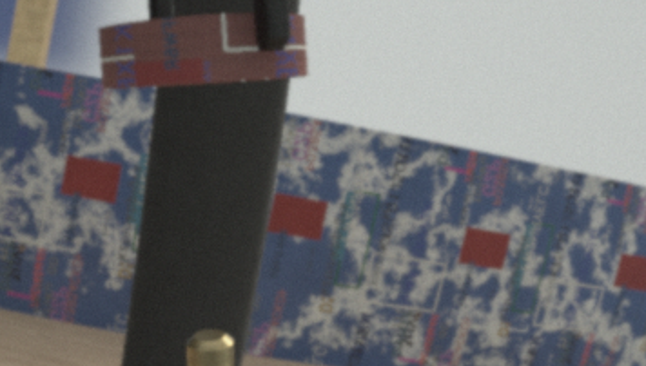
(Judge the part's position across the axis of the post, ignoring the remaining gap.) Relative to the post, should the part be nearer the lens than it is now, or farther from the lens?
Nearer
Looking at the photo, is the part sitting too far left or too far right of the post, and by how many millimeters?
Too far right, 1.8 mm
